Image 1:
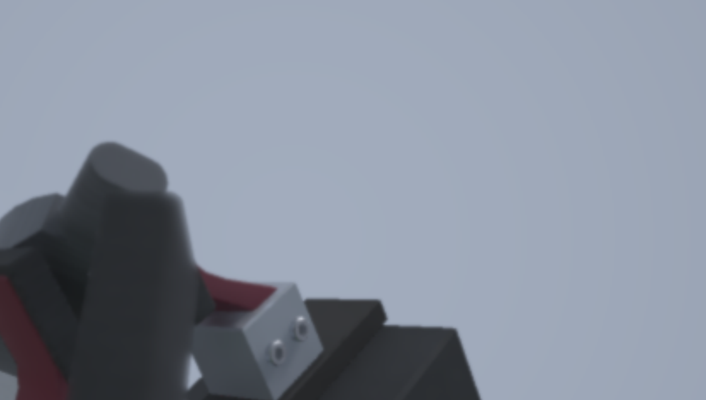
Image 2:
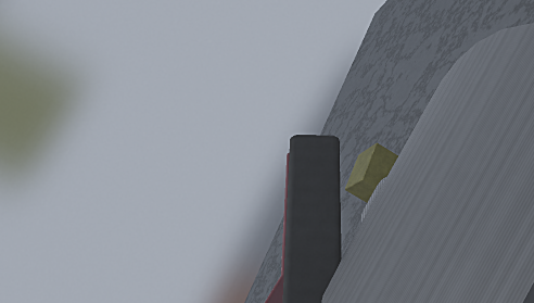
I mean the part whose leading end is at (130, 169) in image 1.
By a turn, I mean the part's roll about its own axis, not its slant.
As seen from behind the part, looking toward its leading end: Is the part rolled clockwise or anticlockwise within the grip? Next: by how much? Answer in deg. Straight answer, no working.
28.6° clockwise

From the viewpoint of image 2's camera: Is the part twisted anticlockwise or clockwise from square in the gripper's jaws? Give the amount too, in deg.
28.6° clockwise

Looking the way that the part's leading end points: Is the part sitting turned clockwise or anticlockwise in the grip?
clockwise

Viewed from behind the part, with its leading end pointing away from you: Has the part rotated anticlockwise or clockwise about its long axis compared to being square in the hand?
clockwise
